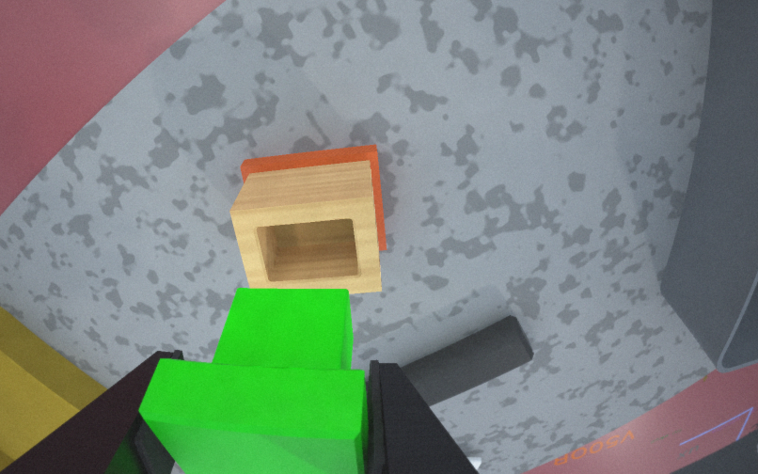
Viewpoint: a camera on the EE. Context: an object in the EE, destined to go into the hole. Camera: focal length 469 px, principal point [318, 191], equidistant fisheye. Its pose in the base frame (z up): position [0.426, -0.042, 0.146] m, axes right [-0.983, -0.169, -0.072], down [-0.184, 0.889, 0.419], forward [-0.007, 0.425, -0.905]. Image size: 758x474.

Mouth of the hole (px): [308, 253]
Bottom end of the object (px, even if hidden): [297, 312]
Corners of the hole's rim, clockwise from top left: [255, 228], [352, 219], [359, 276], [268, 283]
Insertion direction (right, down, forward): [0.07, -0.42, 0.91]
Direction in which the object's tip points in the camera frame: [0.11, -0.54, 0.84]
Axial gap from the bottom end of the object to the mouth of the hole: 22.8 mm
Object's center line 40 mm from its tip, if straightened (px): [273, 447]
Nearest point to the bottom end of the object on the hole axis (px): [299, 302]
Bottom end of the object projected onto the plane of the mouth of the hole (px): [305, 262]
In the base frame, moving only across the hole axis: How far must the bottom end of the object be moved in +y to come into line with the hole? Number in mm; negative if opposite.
-3.3
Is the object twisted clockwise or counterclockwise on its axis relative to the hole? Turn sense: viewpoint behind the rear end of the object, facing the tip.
Clockwise
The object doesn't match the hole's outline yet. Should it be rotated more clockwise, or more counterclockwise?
It should be rotated more counterclockwise.
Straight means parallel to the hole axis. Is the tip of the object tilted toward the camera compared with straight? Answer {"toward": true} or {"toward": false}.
{"toward": true}
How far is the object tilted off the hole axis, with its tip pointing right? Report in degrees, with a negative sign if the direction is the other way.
1
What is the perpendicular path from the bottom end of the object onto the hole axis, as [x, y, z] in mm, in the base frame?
[-0.2, -3.3, 0.0]
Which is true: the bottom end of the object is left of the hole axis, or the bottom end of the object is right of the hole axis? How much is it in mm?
Left, 0.2 mm
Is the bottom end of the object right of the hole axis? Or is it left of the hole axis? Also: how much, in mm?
Left, 0.2 mm
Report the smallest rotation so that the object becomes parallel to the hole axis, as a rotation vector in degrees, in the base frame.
[8, -1, 0]
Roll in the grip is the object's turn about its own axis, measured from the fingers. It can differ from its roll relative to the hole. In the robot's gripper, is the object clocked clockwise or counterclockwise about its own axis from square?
Counterclockwise
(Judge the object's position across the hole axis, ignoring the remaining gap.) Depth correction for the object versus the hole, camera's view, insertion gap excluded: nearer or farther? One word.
nearer
